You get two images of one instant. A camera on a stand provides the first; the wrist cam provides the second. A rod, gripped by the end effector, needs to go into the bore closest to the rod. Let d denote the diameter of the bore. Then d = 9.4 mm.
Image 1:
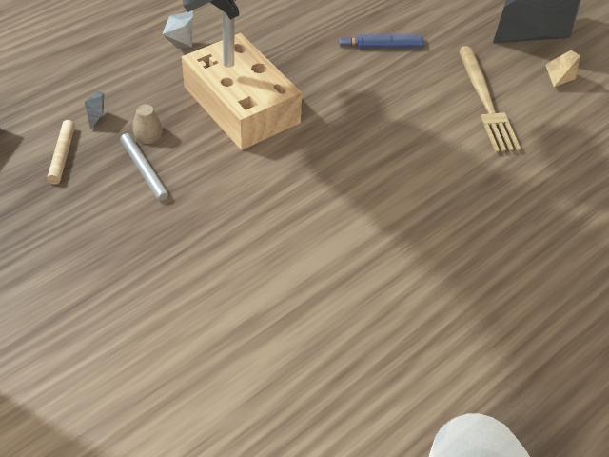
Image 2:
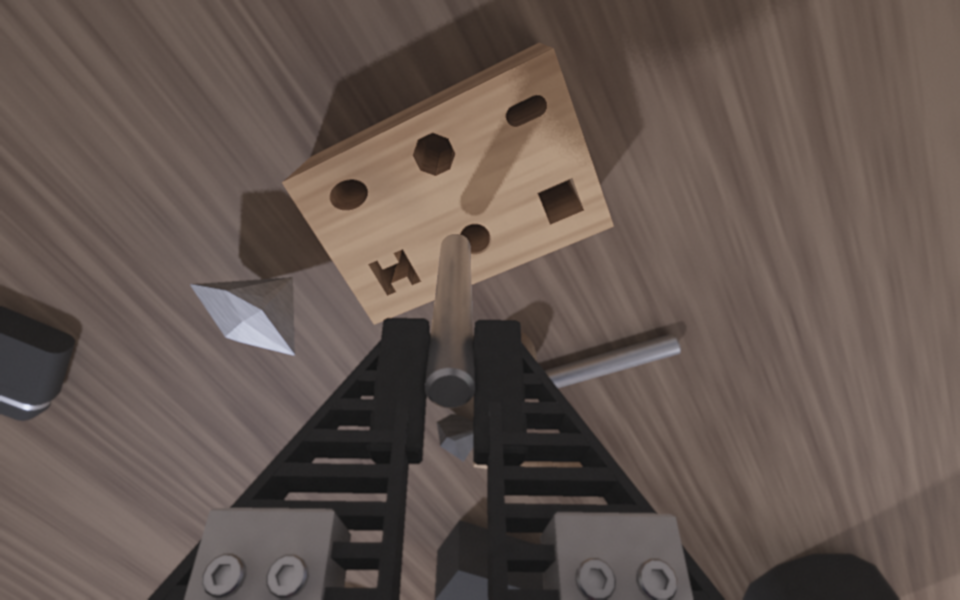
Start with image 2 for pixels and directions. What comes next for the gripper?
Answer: Shift the rod 5.6 mm to the right and 2.0 mm further from the camera. Then push it straight in.
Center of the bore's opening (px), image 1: x=227, y=81
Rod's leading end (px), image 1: x=228, y=64
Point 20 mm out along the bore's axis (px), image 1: x=226, y=59
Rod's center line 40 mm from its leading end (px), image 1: x=228, y=18
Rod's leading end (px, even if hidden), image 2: x=455, y=247
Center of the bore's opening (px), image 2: x=474, y=238
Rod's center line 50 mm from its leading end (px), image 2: x=451, y=342
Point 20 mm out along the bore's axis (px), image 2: x=475, y=267
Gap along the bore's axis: 11.1 mm
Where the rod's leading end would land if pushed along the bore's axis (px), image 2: x=456, y=232
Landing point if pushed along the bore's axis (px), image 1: x=229, y=76
